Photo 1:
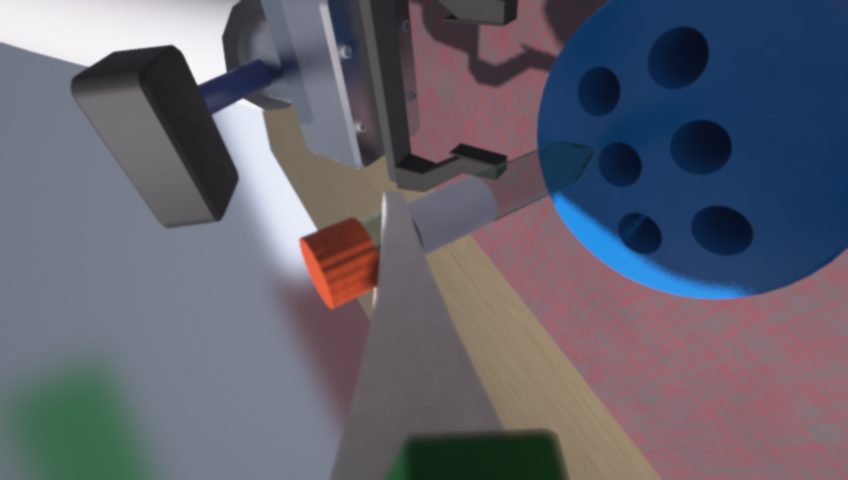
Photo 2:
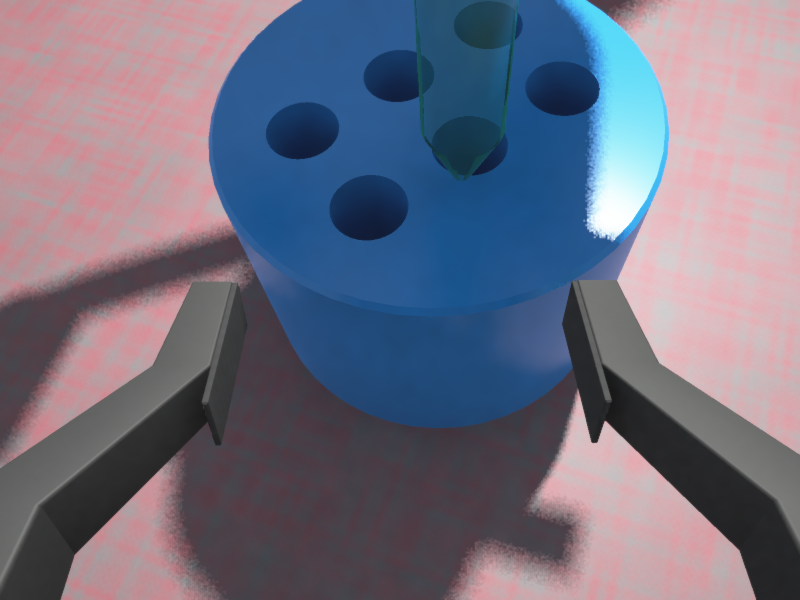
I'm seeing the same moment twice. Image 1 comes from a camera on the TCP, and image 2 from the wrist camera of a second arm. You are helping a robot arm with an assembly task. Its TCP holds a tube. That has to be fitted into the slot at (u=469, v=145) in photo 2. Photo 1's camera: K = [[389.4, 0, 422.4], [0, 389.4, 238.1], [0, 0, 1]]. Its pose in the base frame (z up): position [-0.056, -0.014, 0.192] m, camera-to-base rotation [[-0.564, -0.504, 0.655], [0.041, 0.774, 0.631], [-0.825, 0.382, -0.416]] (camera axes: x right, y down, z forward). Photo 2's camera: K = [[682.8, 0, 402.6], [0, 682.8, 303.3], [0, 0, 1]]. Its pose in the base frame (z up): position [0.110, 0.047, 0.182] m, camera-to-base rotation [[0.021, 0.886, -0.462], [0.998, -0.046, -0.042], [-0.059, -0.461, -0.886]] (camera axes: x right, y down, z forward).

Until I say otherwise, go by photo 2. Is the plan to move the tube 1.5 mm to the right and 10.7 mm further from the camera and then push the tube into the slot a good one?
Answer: Yes. It's already straight, so go ahead.
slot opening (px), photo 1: (619, 165)
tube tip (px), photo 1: (589, 151)
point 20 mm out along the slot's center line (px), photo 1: (582, 182)
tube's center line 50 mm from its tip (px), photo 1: (487, 196)
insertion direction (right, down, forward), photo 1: [0.83, -0.38, 0.42]
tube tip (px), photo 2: (461, 173)
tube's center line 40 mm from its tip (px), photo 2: (465, 11)
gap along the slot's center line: 3.7 mm
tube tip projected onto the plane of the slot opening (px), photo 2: (461, 184)
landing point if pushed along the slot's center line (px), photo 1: (595, 148)

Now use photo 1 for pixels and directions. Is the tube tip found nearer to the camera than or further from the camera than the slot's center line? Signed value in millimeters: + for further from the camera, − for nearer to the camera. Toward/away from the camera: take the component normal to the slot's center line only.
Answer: 5.8

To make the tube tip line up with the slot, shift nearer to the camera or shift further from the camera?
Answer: nearer
